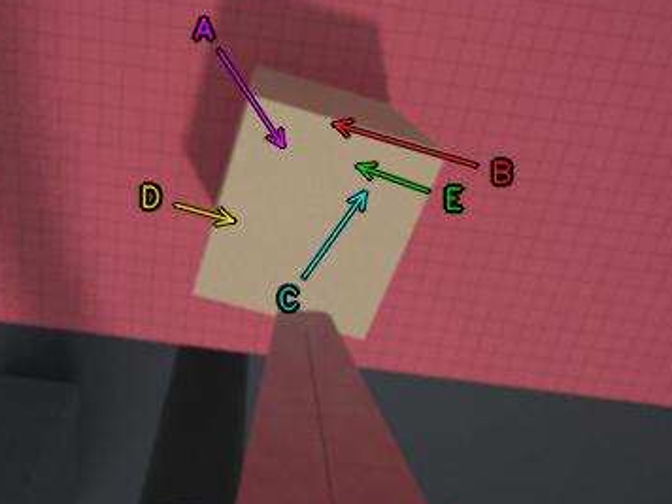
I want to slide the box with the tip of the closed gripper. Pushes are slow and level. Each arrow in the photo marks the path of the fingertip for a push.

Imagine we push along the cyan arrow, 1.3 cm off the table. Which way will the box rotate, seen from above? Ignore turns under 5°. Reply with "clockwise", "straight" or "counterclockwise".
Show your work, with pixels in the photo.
The push goes from [304, 277] to [364, 193].
In the photo, it goes mostly up.
The center of mass is at [304, 187]. Projected to the push's height, it's at [299, 166].
The push's line passes right of the center of mass.
Pushing up, right of the center of mass, turns it counterclockwise.
Answer: counterclockwise
